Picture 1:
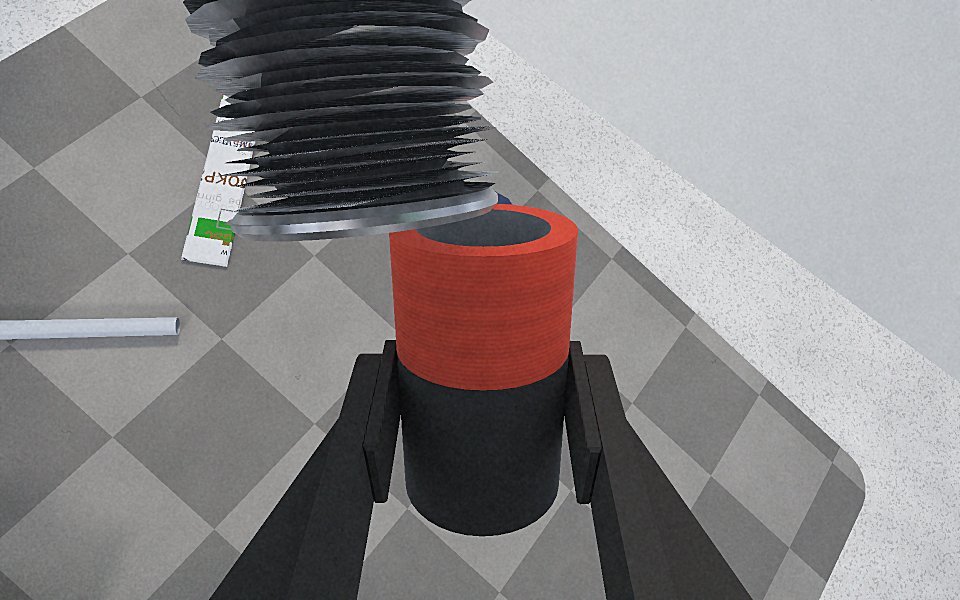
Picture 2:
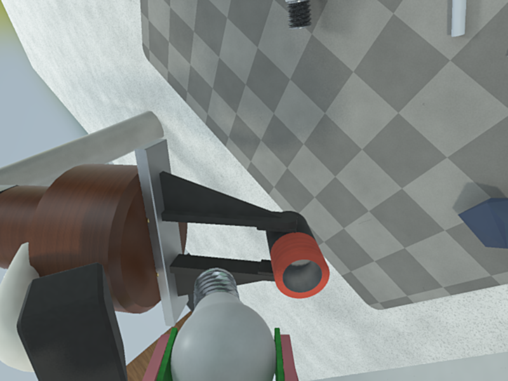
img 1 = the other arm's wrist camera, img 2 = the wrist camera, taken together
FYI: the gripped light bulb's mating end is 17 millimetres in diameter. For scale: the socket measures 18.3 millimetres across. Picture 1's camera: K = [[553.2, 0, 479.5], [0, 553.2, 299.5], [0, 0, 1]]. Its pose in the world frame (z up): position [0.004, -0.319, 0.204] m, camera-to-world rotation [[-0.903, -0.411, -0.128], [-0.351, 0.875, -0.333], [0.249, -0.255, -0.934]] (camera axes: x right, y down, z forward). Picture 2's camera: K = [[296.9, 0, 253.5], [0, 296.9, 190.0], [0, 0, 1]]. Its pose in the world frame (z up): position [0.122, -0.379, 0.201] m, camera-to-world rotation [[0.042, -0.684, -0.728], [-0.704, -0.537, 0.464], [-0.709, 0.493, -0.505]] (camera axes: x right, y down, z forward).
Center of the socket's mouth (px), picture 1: (483, 225)
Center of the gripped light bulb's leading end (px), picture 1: (370, 219)
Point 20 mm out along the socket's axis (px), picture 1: (484, 65)
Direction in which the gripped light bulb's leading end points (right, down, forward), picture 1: [0.09, 0.96, 0.26]
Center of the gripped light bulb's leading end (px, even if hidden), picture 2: (214, 285)
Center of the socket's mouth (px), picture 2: (302, 276)
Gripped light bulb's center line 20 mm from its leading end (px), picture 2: (219, 318)
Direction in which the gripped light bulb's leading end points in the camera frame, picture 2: [-0.20, -0.27, 0.94]
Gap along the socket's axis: 11.3 mm
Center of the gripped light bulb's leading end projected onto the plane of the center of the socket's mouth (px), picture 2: (216, 268)
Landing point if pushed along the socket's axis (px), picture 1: (382, 373)
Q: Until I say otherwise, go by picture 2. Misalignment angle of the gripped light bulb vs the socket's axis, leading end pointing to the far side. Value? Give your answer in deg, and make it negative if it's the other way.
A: +5
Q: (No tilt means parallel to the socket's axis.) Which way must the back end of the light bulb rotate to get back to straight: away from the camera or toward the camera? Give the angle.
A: Away from the camera, 5°
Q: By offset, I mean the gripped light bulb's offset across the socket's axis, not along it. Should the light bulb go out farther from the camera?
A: Yes
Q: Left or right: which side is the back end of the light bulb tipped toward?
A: Right
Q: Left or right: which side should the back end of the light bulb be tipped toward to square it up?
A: Left
